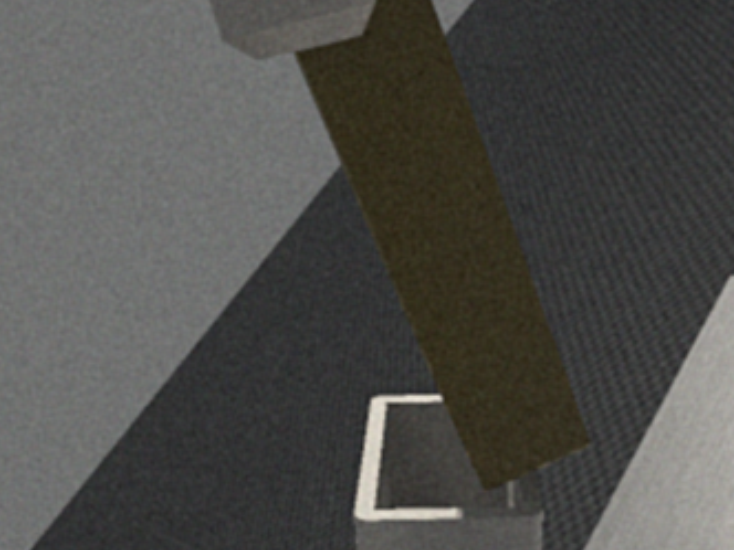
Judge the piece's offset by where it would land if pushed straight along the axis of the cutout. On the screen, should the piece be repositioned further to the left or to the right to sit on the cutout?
It should be repositioned further to the left.
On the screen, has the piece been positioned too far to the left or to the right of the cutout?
It has been positioned too far to the right.
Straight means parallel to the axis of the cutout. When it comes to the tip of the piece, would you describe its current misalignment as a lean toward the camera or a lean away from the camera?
Away
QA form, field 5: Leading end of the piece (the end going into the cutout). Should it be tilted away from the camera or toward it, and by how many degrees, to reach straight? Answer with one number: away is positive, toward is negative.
-8.0°
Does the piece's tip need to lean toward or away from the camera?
It needs to lean toward the camera.
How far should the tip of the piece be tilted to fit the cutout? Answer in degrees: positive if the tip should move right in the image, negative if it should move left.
-18.8°
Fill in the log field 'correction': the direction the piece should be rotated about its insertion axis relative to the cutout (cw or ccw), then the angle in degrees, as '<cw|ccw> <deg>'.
cw 11.1
